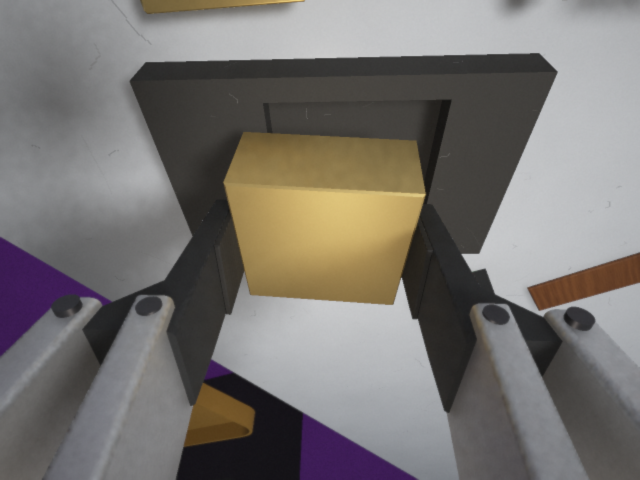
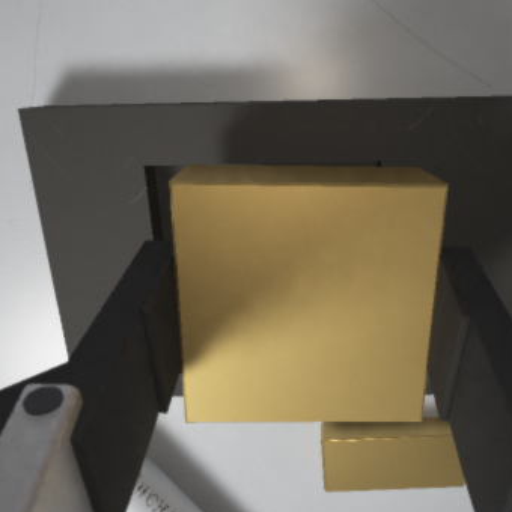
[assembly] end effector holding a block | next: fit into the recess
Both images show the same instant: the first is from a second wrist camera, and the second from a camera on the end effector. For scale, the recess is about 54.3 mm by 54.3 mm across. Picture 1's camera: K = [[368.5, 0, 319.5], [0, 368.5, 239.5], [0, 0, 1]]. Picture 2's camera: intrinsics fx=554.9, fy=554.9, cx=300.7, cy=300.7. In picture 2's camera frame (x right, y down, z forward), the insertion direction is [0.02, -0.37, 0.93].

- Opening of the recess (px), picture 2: (267, 275)
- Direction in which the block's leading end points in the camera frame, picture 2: [-0.04, -0.36, 0.93]
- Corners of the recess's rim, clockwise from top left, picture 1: (262, 103), (451, 99), (420, 232), (282, 233)
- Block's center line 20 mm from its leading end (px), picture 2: (306, 305)
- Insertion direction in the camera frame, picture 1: [0.02, -0.73, 0.69]
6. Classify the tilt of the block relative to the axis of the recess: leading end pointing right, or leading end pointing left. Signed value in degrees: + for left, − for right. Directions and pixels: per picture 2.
3
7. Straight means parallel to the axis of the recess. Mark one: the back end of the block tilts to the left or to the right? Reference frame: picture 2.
right
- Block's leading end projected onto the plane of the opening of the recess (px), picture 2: (302, 263)
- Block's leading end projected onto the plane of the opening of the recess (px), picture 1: (327, 185)
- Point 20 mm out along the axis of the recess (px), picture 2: (260, 307)
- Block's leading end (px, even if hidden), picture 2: (302, 274)
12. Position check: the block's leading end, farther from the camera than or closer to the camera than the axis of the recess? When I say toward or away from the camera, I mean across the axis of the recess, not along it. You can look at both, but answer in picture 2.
Closer
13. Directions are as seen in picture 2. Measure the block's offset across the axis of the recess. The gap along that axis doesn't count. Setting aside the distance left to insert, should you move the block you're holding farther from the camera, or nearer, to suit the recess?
Farther
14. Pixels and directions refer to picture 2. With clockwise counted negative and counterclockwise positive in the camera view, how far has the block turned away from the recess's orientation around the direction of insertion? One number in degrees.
-2°
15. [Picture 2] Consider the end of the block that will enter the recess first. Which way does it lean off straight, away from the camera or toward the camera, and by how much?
Away from the camera, 2°
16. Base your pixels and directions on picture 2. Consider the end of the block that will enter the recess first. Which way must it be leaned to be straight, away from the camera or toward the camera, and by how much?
Toward the camera, 2°
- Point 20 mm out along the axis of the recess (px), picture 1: (355, 217)
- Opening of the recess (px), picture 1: (353, 177)
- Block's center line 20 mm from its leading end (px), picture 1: (322, 244)
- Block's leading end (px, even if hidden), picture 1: (327, 199)
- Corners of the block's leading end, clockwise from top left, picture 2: (192, 166), (414, 169), (397, 366), (202, 367)
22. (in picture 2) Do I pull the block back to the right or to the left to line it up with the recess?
left
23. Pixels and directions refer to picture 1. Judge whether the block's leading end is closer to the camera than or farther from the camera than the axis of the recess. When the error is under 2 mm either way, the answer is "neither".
Farther
